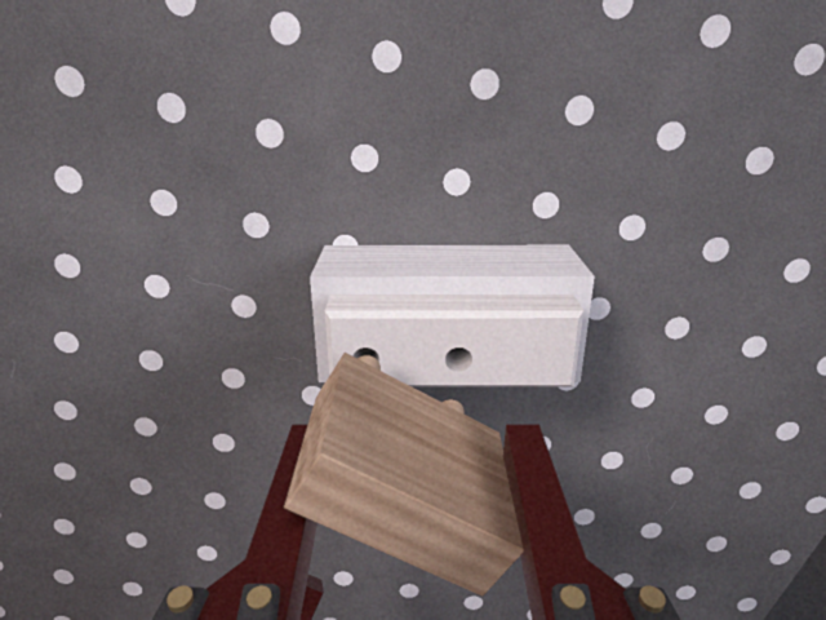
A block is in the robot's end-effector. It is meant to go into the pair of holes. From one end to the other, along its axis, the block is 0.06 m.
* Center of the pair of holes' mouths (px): [412, 359]
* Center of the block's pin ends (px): [409, 389]
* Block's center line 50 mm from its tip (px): [407, 499]
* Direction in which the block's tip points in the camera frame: [0.00, -0.41, 0.91]
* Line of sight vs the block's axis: 31.8 deg
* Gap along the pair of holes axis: 11 mm
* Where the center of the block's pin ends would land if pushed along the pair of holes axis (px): [409, 371]
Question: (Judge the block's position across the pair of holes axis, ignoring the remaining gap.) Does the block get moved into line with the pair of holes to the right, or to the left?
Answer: right
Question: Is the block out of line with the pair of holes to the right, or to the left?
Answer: left
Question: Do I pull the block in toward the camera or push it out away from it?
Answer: Pull it in toward the camera, 5 mm.
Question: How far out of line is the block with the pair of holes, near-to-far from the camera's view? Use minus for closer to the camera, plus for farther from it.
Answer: +5 mm
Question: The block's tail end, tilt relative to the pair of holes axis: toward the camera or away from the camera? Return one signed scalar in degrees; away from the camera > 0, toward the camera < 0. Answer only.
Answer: 0.0
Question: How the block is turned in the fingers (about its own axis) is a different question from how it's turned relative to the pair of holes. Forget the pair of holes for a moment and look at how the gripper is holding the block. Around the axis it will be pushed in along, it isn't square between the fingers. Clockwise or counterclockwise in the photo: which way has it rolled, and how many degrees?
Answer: clockwise, 31.4 degrees
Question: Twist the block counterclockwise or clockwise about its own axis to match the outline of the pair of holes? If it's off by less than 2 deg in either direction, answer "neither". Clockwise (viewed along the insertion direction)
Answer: Counterclockwise
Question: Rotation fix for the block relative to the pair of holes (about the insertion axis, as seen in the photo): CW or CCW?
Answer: CCW
